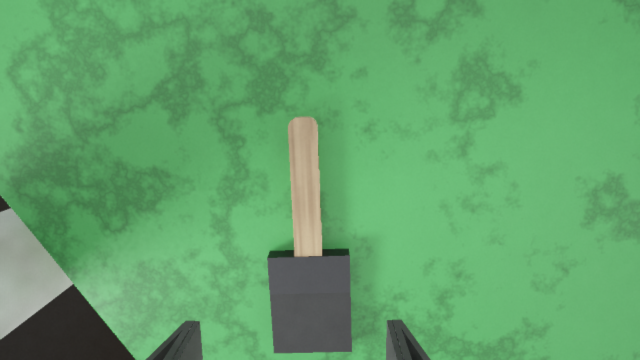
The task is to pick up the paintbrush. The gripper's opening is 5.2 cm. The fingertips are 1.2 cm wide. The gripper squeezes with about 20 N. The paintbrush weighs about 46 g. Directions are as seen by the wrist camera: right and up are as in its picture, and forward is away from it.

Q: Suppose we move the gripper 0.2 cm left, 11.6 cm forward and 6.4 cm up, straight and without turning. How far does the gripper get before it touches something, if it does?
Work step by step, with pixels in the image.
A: Path of the gripper's tip: (293, 339) to (303, 146)
Height above the table: 16.6 cm to 3.9 cm
Nothing is in the way.
Answer: All the way

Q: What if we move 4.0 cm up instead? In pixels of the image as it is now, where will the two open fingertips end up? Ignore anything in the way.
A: (201, 199) and (386, 197)
